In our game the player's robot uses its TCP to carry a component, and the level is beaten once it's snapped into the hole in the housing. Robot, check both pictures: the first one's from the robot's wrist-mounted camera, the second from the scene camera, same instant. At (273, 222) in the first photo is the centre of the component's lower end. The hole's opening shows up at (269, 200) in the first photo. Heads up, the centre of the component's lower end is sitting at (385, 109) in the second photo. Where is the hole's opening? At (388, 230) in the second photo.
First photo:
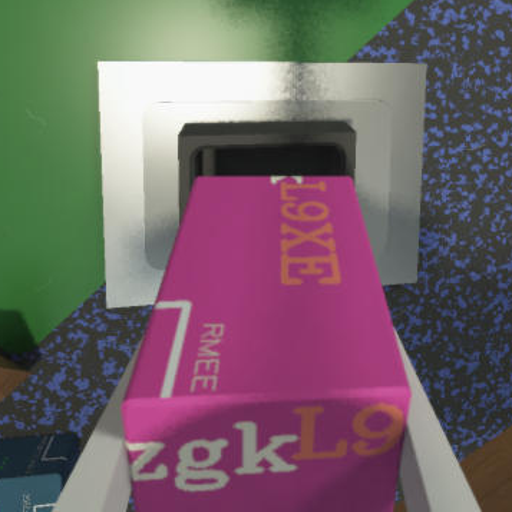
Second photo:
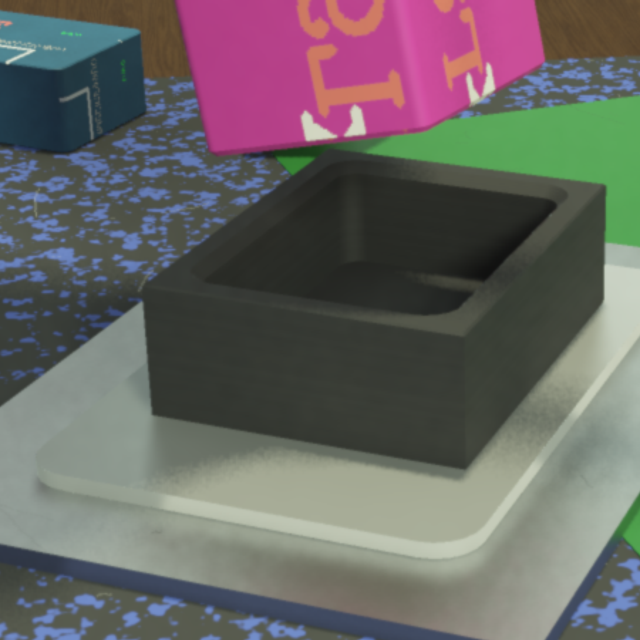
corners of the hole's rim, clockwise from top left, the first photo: (194, 150), (341, 146), (339, 247), (195, 256)
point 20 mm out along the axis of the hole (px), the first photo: (273, 220)
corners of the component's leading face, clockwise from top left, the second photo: (213, 156), (352, 90), (542, 66), (425, 132)
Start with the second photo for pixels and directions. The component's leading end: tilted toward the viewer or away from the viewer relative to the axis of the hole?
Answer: toward
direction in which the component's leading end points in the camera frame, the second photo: [0.17, 0.95, 0.27]
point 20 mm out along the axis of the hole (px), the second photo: (385, 121)
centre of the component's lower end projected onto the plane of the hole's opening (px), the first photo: (269, 200)
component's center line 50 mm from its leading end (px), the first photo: (271, 340)
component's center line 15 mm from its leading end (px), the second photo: (368, 22)
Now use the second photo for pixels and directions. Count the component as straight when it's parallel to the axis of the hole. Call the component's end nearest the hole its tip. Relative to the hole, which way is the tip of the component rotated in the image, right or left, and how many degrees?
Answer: Right, 10 degrees
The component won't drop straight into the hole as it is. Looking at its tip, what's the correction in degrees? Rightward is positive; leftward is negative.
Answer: -10°
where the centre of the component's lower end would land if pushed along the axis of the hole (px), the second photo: (389, 230)
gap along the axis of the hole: 22.1 mm
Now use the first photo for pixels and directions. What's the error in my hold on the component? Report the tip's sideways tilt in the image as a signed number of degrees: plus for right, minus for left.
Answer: 7°
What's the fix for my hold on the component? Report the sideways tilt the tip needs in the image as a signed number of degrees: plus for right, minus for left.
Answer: -7°
